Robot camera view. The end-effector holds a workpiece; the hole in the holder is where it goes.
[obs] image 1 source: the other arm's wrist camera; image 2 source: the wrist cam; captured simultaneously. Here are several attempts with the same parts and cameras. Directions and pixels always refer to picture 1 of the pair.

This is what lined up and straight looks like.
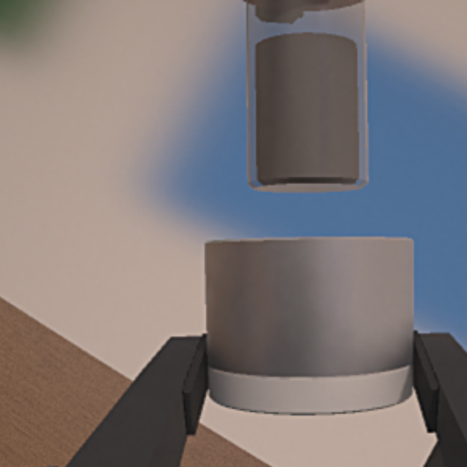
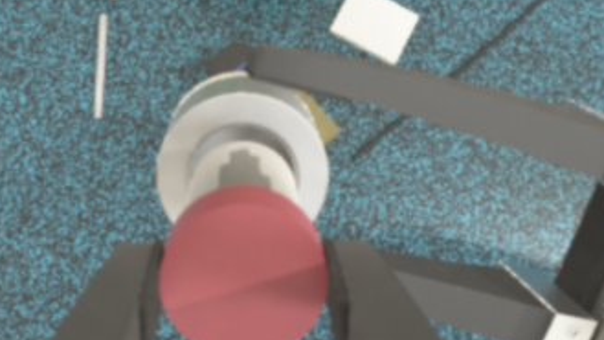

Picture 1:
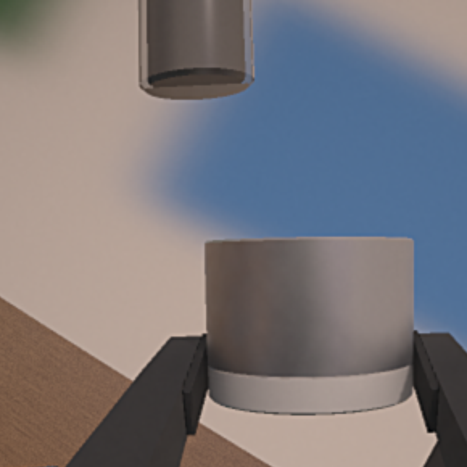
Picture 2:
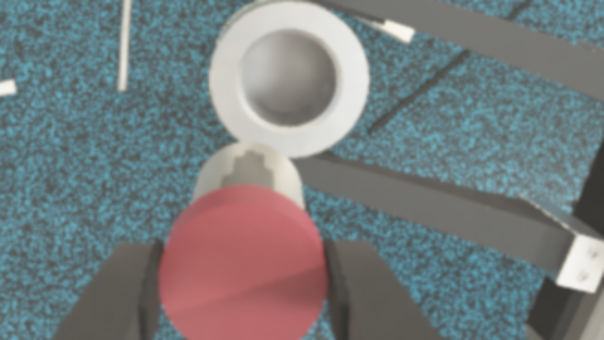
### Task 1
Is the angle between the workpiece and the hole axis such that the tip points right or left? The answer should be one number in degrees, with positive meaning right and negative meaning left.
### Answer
2
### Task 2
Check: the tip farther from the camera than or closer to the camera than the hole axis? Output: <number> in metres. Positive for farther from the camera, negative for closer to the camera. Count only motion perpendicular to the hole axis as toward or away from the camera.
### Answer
0.0056
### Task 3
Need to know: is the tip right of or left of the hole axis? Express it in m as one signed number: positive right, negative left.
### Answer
-0.0206
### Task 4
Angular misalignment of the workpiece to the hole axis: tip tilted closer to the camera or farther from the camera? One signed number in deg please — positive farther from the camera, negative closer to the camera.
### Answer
-1
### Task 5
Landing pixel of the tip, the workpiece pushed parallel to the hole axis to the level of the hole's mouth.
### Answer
(198, 242)
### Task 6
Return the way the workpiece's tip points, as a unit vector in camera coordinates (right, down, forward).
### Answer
[0.04, 0.98, 0.18]

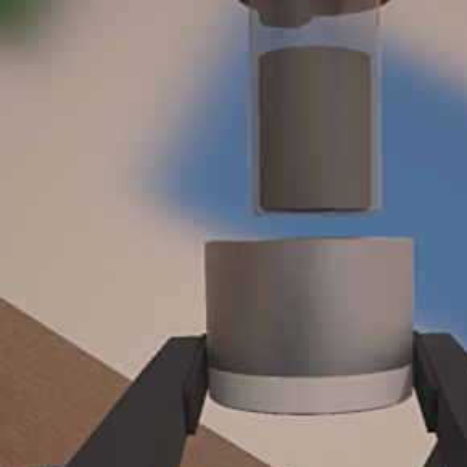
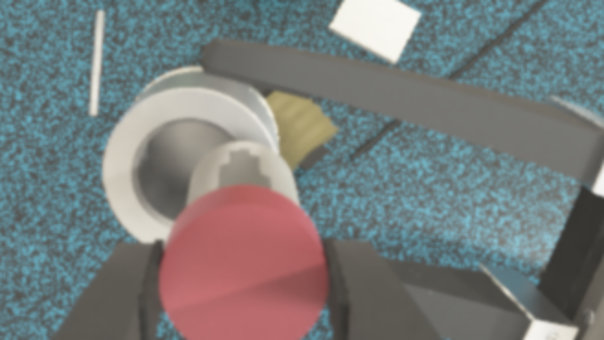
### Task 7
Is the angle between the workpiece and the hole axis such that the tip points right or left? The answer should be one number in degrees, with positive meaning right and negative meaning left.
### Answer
-1
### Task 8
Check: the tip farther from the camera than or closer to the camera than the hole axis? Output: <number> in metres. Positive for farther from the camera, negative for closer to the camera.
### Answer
-0.0115
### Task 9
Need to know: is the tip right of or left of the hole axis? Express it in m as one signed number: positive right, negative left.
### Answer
0.0012
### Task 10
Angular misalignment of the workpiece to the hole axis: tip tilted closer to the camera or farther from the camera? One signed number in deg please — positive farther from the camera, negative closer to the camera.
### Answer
2
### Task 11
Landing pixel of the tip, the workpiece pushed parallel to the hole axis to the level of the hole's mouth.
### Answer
(315, 237)
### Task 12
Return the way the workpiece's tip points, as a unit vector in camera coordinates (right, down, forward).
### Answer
[0.00, 0.97, 0.23]

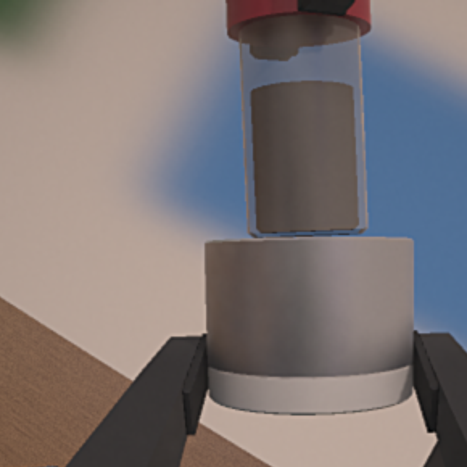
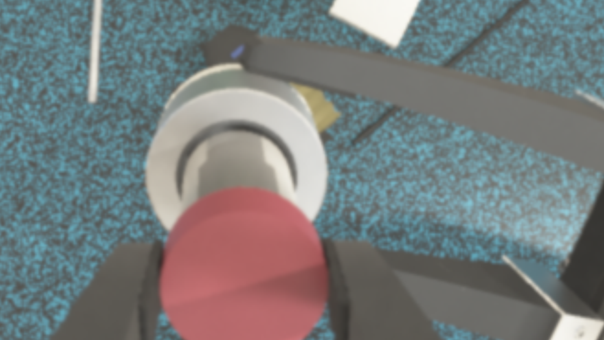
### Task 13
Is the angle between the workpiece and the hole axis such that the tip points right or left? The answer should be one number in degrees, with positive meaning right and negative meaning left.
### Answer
2
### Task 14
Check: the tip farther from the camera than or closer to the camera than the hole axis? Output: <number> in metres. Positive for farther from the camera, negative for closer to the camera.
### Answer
-0.0001
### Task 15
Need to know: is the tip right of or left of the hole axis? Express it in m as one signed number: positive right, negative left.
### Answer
-0.0001
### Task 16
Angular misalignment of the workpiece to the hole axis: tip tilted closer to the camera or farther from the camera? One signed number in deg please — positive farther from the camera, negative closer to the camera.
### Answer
2
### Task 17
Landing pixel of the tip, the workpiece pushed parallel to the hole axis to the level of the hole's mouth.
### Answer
(308, 239)
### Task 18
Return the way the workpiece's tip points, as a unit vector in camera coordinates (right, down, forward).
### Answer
[0.04, 0.97, 0.24]
